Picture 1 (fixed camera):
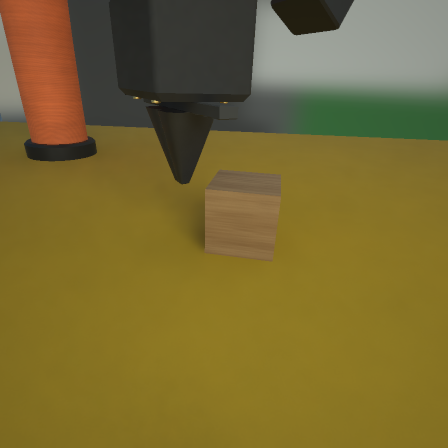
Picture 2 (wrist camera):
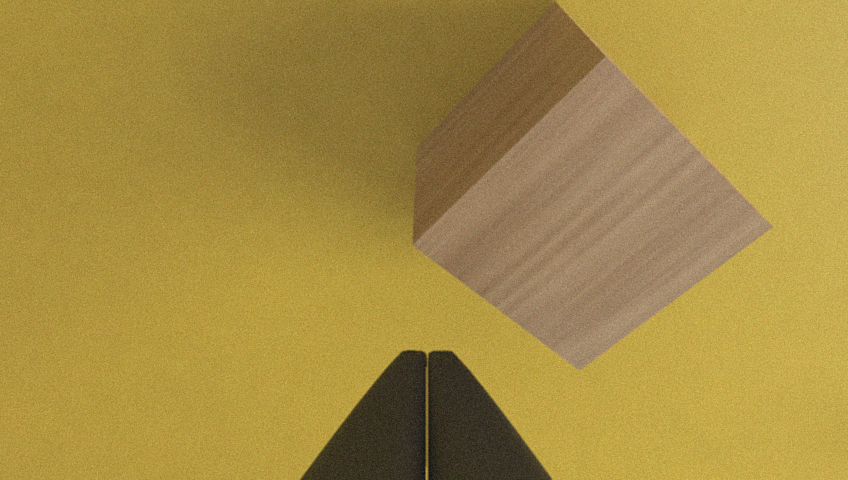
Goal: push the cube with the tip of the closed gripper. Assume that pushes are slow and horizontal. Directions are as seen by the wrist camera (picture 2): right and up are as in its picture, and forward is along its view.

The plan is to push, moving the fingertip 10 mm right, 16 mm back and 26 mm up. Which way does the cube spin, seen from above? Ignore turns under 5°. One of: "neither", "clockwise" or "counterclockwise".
clockwise

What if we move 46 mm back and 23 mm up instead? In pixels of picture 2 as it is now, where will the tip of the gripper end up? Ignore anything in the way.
(429, 251)

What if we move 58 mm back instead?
(429, 456)

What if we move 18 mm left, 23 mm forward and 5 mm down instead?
(353, 362)

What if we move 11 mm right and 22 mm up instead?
(478, 255)

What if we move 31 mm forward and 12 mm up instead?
(426, 288)
